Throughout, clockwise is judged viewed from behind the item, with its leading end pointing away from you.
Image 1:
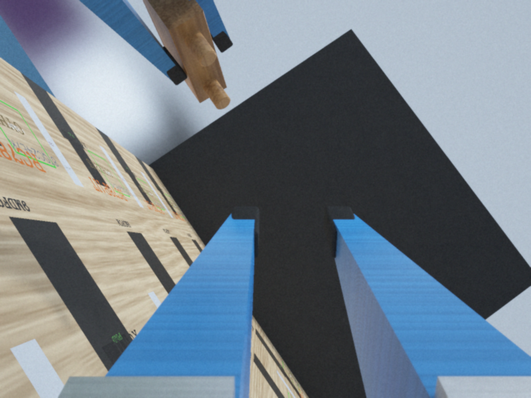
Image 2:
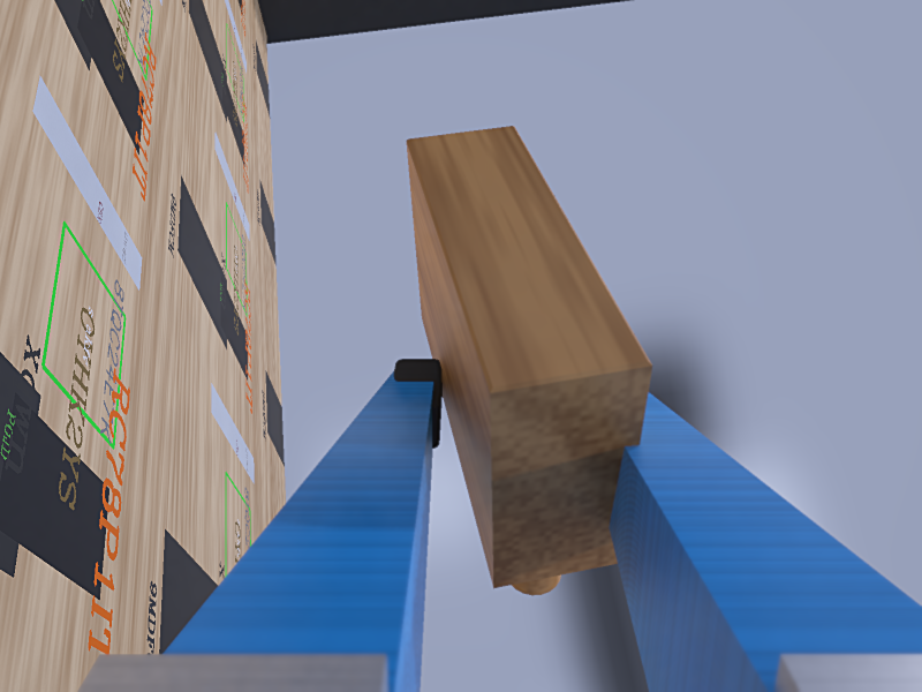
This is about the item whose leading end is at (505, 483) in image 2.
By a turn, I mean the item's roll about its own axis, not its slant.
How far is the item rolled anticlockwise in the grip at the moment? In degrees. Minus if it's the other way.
11
